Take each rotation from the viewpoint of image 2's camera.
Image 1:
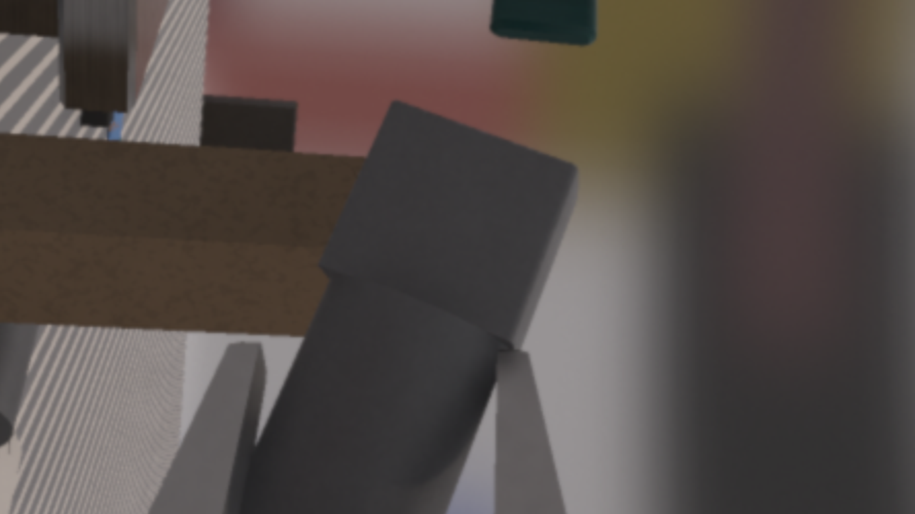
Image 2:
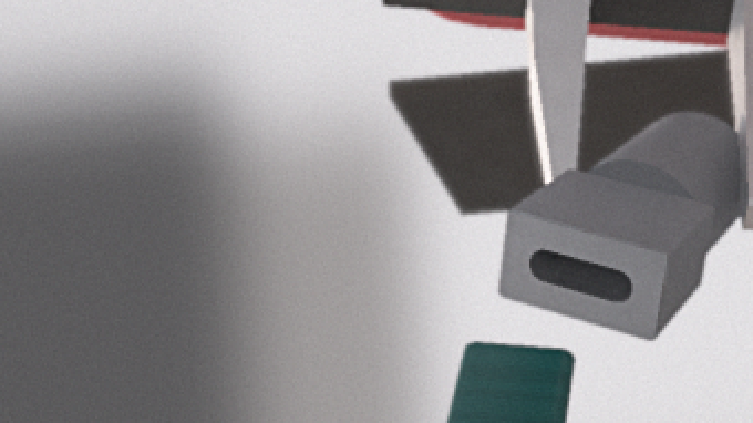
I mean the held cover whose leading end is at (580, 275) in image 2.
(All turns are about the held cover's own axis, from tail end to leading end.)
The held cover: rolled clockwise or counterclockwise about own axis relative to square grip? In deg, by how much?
3.2° clockwise
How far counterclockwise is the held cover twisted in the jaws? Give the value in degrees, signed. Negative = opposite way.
-3.2
